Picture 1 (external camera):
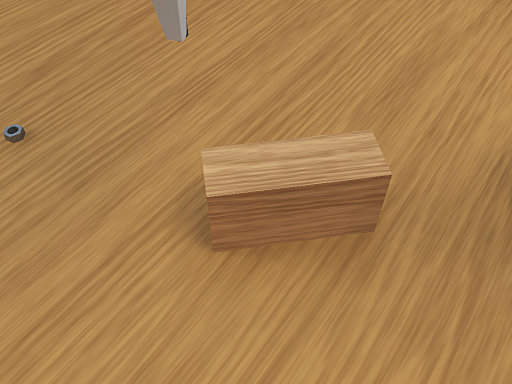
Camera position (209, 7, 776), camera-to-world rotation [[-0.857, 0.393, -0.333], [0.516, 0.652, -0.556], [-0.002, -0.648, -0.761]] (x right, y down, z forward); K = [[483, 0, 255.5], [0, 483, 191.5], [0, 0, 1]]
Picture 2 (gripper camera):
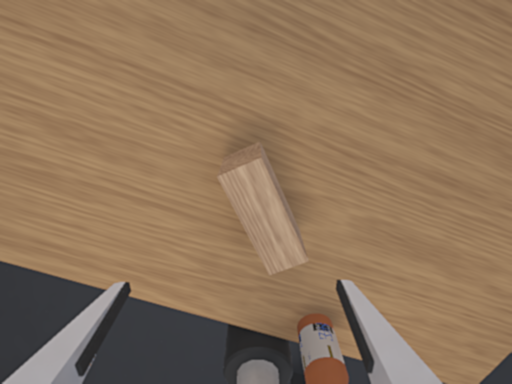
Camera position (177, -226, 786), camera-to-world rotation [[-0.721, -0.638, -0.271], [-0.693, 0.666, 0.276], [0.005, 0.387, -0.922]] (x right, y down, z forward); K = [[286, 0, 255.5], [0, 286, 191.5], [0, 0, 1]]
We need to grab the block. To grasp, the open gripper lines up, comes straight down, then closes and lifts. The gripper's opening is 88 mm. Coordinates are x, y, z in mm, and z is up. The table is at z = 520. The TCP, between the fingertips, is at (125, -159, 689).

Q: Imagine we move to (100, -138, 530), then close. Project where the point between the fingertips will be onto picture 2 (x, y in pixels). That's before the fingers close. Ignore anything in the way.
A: (248, 200)

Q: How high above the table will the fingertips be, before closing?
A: 10 mm

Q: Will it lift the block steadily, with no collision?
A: Yes

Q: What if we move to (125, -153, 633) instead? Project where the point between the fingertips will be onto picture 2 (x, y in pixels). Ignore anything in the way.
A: (233, 228)

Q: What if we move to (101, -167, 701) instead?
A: (288, 327)

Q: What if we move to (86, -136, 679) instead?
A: (259, 340)
